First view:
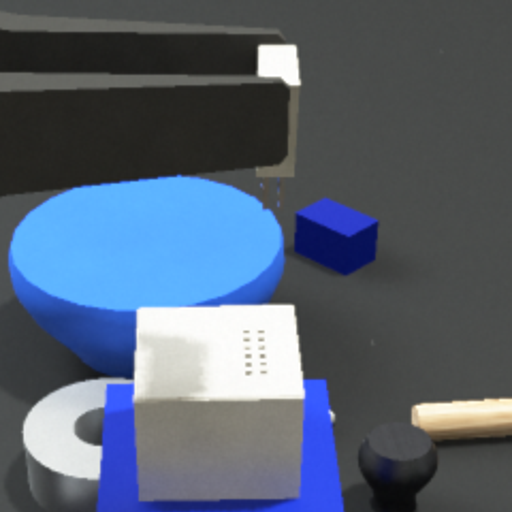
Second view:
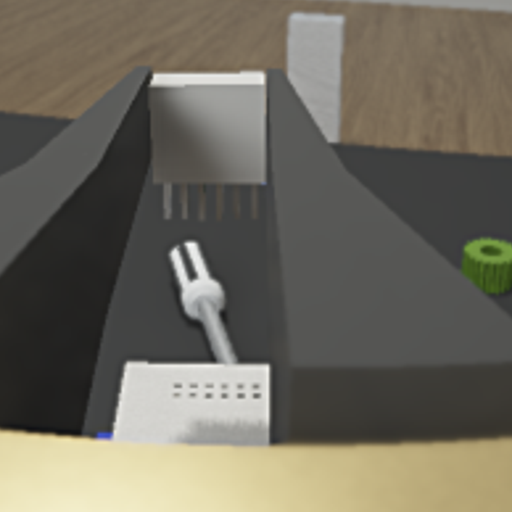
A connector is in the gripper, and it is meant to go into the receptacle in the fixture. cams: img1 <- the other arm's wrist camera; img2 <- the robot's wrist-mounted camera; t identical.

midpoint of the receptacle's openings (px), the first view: [255, 351]
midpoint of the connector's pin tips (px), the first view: [272, 191]
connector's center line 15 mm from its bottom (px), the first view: [275, 126]
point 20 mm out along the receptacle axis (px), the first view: [256, 280]
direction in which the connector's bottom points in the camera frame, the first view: [0.03, 0.77, 0.64]
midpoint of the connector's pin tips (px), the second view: [211, 215]
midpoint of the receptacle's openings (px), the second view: [217, 390]
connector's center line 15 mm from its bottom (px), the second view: [209, 145]
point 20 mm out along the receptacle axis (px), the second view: [216, 315]
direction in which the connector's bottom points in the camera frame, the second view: [0.00, 0.97, 0.24]
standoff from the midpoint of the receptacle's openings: 42 mm
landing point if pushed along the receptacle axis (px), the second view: [212, 382]
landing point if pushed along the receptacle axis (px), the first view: [268, 348]
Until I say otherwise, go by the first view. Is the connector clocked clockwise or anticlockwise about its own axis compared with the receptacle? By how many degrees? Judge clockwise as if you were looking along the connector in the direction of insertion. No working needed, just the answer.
2° clockwise
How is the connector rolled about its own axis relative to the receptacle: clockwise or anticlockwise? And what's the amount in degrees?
2° clockwise
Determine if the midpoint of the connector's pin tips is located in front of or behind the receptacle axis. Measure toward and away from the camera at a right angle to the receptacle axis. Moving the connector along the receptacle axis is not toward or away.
behind
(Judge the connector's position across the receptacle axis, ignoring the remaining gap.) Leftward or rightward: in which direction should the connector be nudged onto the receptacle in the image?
Leftward
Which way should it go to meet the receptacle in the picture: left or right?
Left
